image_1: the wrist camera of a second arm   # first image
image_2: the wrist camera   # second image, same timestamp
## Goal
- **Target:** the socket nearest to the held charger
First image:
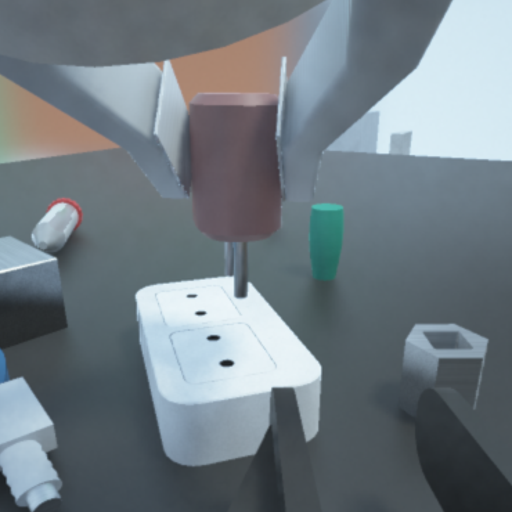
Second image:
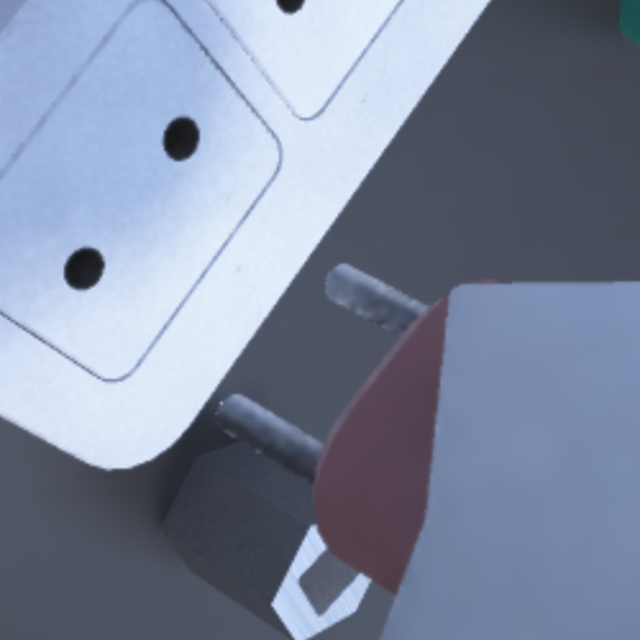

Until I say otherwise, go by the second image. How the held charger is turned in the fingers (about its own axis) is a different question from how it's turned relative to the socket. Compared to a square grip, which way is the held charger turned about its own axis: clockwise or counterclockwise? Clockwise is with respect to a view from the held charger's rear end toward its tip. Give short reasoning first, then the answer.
Across its tip, its midline runs from (216, 425) to (347, 266)
Square in the fingers, that would run from (203, 404) to (356, 289)
So it's rolled about 18° counterclockwise
So: counterclockwise
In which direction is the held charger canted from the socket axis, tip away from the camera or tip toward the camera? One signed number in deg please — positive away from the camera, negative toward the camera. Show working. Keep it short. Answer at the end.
If it were straight, the held charger would be seen about 50° from end-on
It's seen about 51° from end-on
Its rear end leans 51 - 50 = 1° away from the camera, so its tip points toward the camera
So: -1
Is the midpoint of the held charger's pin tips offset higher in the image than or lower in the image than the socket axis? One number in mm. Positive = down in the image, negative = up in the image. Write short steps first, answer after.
Tip at (283, 344), socket at (133, 203)
Gap along the axis ≈ 25.3 mm
Pushed straight in, it lands at (131, 261)
Its miss has a component of 52.6 px down in the image
Scale that way ≈ 8.52 px/mm
Offset = 52.6 / 8.52 = 6.2 mm
So: 6.2
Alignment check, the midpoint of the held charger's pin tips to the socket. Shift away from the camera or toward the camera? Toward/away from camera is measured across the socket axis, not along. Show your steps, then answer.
The second image: tip at (283, 344), socket at (133, 203)
The first image: tip at (235, 285), socket at (219, 350)
Let g be the gap along the axis, d the offset away from the second image's camera, and s the offset downward in the second image
s ≈ 6.2 mm
In the second image it looks 19.4 mm out along the axis: 0.67 g + 0.75 d - 0.02 s = 19.4
In the first image it looks 5.8 mm across the axis (right is positive): 0.91 d + 0.41 s = 5.8
Solving: g = 25.1 mm, d = 3.6 mm
So: toward
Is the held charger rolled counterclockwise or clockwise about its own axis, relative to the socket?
clockwise
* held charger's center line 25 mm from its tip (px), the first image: (235, 208)
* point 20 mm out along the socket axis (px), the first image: (218, 296)
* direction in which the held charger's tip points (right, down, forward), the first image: [-0.01, 0.93, 0.38]
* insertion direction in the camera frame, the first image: [0.01, 0.93, 0.38]
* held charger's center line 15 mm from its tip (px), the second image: (384, 400)
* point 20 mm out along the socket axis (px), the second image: (255, 265)
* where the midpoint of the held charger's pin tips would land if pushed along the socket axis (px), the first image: (237, 355)
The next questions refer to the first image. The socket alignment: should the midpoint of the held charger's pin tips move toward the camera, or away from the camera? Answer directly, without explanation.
away
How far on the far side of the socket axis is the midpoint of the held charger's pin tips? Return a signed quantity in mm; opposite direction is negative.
-4.1
